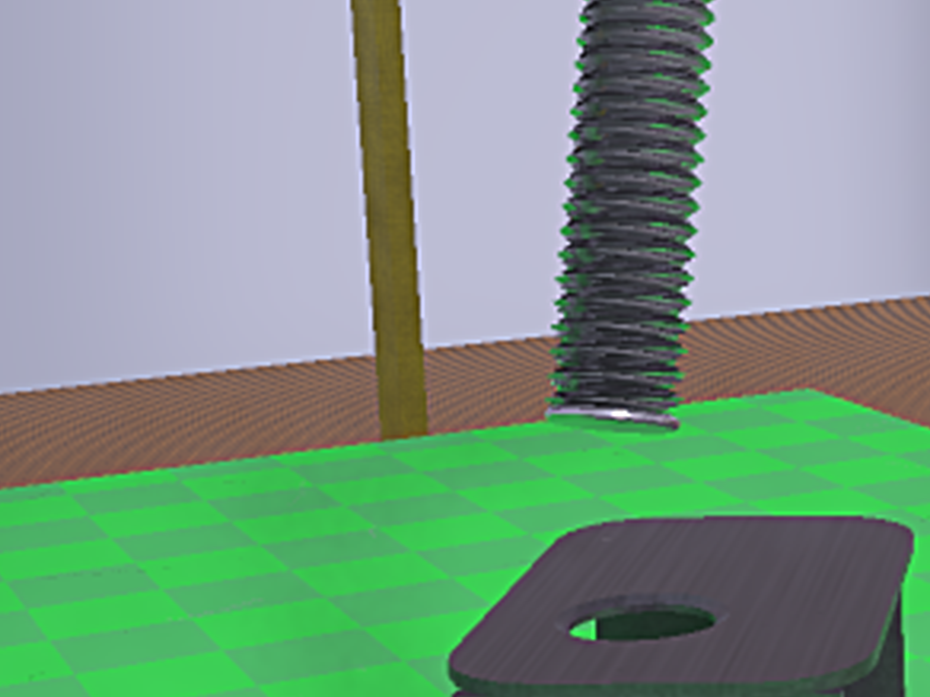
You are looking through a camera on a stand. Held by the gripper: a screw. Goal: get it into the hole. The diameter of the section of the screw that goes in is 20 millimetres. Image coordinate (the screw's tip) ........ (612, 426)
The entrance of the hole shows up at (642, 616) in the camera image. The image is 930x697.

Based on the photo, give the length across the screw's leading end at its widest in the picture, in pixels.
127

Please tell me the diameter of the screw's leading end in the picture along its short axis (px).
12

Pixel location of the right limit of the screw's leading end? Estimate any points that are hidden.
(675, 431)

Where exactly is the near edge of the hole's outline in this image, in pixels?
(643, 636)

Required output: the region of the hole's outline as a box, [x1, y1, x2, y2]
[568, 596, 715, 636]

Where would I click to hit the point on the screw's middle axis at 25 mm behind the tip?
(627, 254)

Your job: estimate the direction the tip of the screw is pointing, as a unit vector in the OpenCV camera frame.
[-0.07, 0.99, -0.12]

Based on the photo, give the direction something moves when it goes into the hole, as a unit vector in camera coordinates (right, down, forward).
[0.02, 0.98, 0.18]

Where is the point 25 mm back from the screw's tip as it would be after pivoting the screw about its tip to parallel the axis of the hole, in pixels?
(603, 252)

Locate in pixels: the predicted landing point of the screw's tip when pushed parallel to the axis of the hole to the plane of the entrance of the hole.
(622, 624)

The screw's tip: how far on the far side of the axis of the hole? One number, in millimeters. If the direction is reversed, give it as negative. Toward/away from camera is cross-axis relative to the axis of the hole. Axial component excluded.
-4

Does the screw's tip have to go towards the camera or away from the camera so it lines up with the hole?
Away

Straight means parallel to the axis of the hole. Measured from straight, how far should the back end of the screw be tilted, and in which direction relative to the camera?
16°, toward the camera

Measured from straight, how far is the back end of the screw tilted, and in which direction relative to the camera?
16°, away from the camera

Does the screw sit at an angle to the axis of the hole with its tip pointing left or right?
Left

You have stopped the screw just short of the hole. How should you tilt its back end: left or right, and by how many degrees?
Left, 8°

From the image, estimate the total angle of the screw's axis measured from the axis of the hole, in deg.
18
